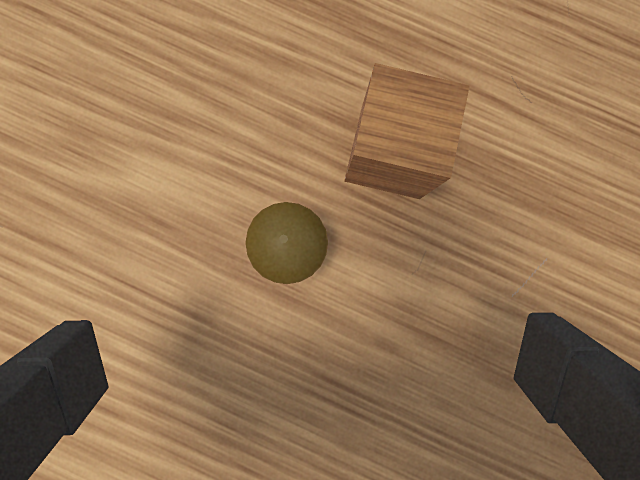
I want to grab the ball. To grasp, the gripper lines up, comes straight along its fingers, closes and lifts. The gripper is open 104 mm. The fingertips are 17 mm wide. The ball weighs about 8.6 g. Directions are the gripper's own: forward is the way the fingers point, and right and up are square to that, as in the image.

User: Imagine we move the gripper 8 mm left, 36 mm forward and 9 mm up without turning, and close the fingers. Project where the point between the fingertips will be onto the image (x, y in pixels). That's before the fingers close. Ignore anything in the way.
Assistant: (288, 261)

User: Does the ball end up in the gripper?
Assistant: No.

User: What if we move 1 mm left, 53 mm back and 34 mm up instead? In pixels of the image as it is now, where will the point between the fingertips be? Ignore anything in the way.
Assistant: (306, 440)

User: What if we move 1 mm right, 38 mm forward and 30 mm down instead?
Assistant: (315, 350)

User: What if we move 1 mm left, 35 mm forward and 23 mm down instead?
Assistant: (310, 341)

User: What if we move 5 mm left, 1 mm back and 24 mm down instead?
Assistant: (296, 426)
